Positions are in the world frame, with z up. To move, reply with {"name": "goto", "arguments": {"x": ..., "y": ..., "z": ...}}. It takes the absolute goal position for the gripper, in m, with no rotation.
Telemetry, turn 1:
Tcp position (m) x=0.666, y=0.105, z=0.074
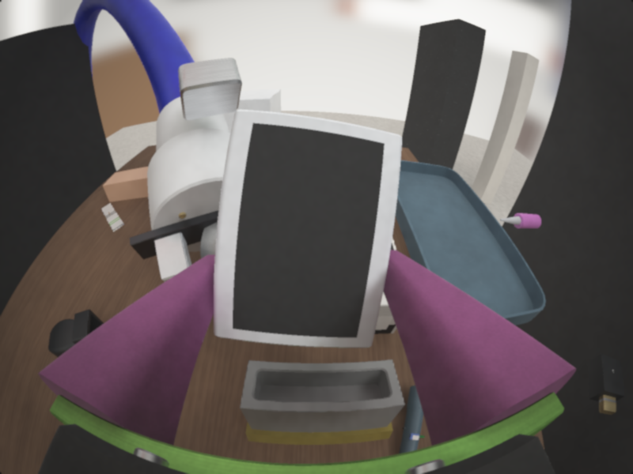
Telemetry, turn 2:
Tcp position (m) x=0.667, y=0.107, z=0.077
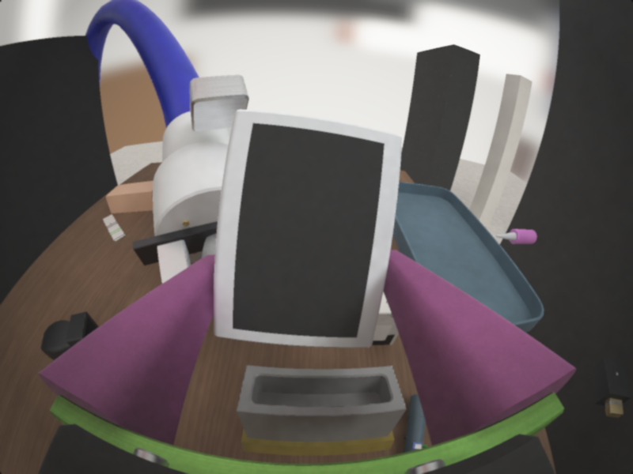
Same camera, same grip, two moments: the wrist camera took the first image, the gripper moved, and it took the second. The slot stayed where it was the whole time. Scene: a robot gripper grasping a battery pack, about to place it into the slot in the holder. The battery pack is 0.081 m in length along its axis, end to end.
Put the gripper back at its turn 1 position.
{"name": "goto", "arguments": {"x": 0.666, "y": 0.105, "z": 0.074}}
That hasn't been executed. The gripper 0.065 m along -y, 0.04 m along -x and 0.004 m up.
{"name": "goto", "arguments": {"x": 0.627, "y": 0.042, "z": 0.081}}
